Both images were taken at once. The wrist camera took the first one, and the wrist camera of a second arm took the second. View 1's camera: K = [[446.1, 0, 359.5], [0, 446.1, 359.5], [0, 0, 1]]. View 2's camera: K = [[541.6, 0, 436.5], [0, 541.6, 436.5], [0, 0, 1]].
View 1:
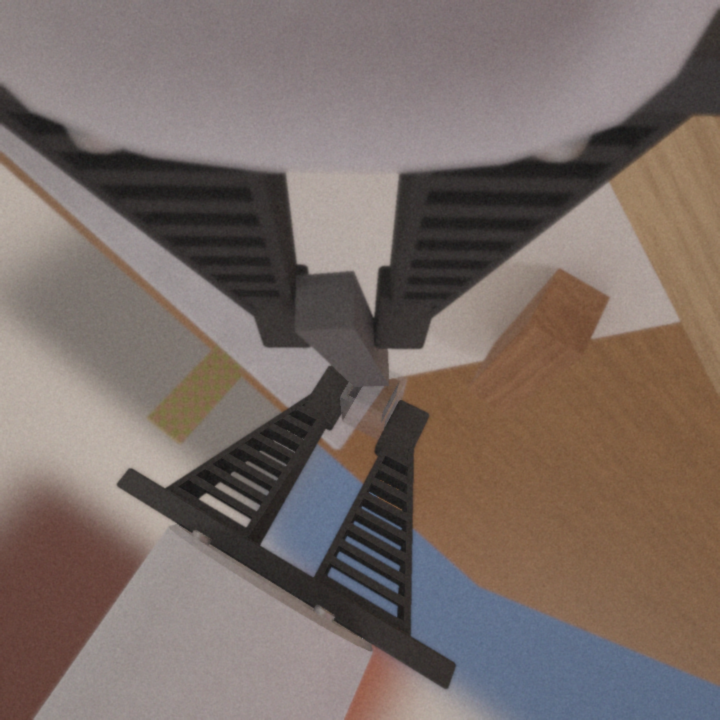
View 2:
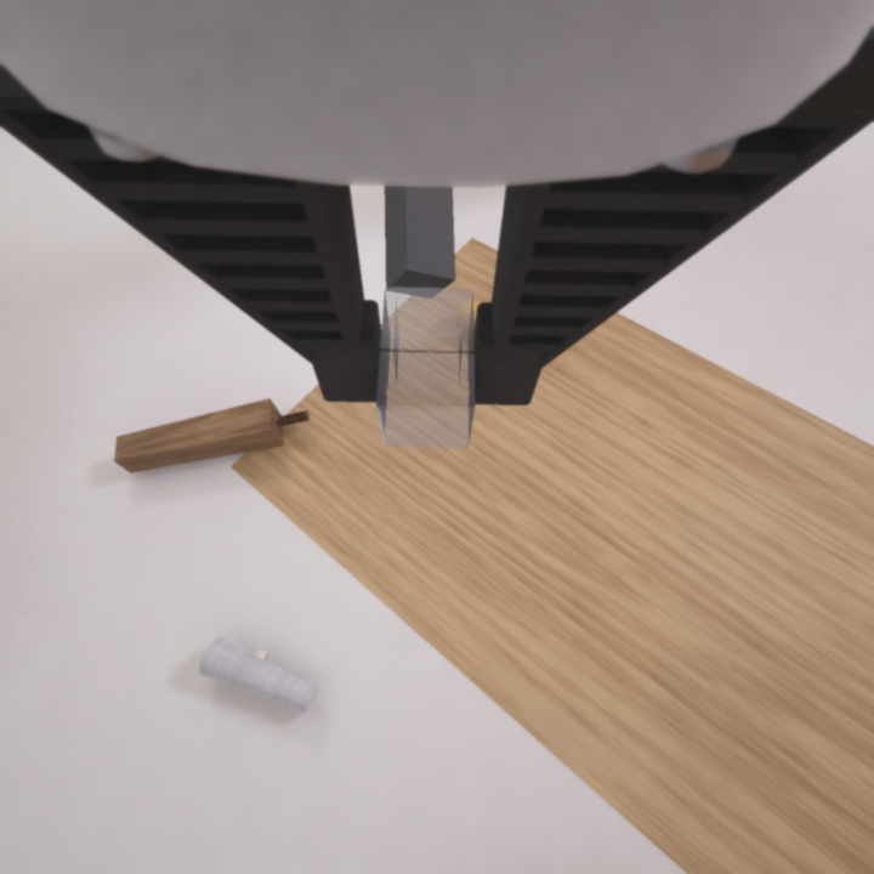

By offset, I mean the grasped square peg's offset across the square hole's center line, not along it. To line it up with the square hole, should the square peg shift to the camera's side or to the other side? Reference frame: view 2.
the camera's side
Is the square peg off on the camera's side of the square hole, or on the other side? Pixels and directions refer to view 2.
the other side
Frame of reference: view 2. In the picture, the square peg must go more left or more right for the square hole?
More right
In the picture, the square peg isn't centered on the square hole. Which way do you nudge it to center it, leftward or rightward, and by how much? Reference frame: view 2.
Rightward, 1.9 mm
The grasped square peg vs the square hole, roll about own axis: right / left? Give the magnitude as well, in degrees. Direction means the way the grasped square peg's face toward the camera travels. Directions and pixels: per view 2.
Right, 27°
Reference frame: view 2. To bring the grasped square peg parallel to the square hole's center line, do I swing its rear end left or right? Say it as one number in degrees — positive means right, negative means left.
3
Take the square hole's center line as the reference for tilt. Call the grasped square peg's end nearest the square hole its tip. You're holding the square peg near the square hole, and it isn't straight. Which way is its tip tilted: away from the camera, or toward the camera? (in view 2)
away
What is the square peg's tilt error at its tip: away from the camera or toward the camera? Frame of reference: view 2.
The tip is off by 17° away from the camera.
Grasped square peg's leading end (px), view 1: x=371, y=369
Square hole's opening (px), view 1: x=374, y=387
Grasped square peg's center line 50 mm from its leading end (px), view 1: x=333, y=314
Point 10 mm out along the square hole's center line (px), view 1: x=375, y=373
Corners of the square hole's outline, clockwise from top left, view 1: x=366, y=364, x=399, y=380, x=382, y=411, x=348, y=394
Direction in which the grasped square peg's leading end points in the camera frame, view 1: [0.17, 0.22, 0.96]
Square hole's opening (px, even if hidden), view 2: x=429, y=315
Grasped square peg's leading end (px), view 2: x=420, y=285
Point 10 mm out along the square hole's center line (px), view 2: x=430, y=273
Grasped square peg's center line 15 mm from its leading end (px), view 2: x=418, y=214
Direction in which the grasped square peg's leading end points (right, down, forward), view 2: [0.03, 0.99, -0.14]
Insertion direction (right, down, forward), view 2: [-0.02, 0.91, -0.42]
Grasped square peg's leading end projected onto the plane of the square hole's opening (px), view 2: x=418, y=320
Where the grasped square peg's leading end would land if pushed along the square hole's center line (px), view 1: x=370, y=380
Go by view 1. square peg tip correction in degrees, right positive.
-9
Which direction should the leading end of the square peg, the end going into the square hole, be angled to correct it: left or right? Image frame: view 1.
left
